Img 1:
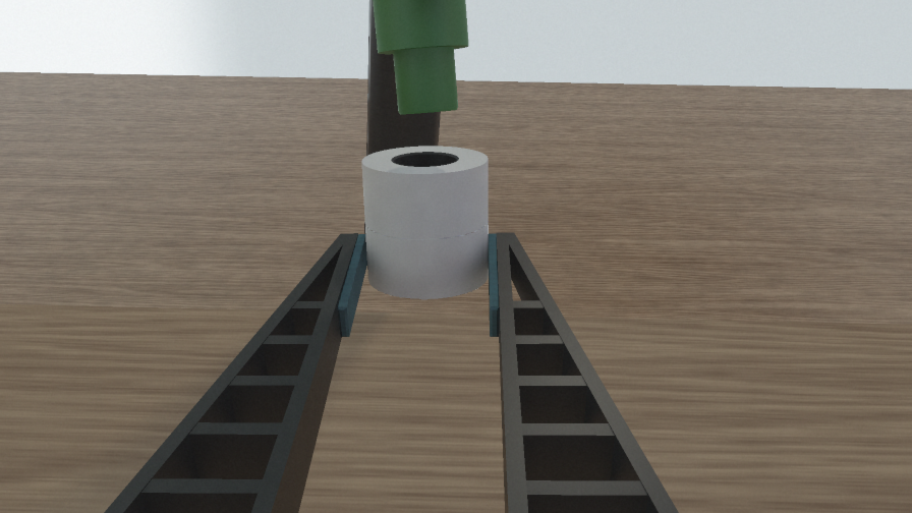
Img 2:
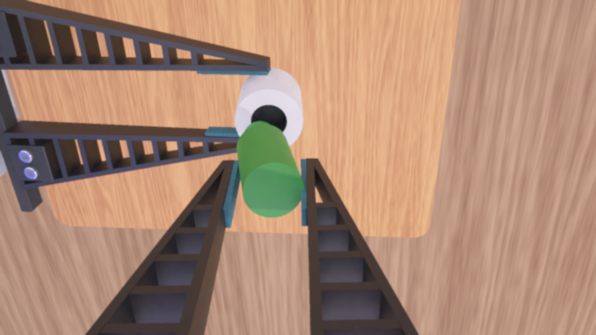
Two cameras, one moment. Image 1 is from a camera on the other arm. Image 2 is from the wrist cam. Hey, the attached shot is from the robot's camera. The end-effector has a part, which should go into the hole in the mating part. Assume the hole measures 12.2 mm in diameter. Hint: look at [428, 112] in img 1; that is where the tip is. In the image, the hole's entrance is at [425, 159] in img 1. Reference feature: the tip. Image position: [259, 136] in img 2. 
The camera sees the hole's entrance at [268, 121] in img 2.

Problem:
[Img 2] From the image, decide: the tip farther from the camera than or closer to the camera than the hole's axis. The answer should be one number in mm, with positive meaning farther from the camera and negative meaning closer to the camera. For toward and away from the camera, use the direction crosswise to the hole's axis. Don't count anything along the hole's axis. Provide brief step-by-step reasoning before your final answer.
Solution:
Img 2: tip at [259, 136], hole at [268, 121]
Img 1: tip at [428, 112], hole at [425, 159]
Let g be the gap along the axis, d the offset away from img 2's camera, and s the offset to the right in img 2
s ≈ -2.8 mm
In img 2 it looks 5.1 mm out along the axis: 0.4 g + 0.92 d + 0.02 s = 5.1
In img 1 it looks 8.5 mm out along the axis: 0.98 g - 0.05 d + 0.21 s = 8.5
Solving: g = 9.4 mm, d = 1.5 mm
=> 1.5
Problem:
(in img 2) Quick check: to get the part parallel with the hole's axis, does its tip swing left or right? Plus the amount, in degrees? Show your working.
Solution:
Tip at [259, 136]
30 mm back along its center line: [268, 173]
If it were straight, that would be at [254, 180]
The difference has a component of 13.7 px right
At about 3.5 px/mm, that's 13.7 / 3.5 = 3.9 mm
Its rear end leans asin(3.9 / 30) = 7° that way, so its tip points left
=> 7 deg right
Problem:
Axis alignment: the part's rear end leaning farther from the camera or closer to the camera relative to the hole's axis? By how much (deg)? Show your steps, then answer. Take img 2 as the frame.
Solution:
If it were straight, the part would be seen about 25° from end-on
It's seen about 21° from end-on
Its rear end leans 25 - 21 = 4° closer to the camera, so its tip points farther from the camera
=> 4 deg closer
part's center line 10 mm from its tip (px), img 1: [423, 55]
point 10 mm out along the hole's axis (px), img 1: [423, 106]
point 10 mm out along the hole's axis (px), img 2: [268, 133]
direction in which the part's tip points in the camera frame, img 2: [-0.16, -0.41, 0.90]
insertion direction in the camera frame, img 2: [-0.02, -0.48, 0.88]
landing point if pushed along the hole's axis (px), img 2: [260, 124]
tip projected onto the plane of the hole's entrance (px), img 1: [429, 162]
